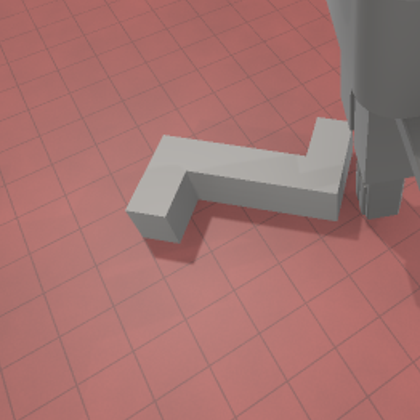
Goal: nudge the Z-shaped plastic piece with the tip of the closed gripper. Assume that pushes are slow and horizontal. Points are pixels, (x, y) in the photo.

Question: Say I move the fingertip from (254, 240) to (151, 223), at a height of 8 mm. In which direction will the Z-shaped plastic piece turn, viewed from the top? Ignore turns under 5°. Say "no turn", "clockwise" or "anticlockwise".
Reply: clockwise
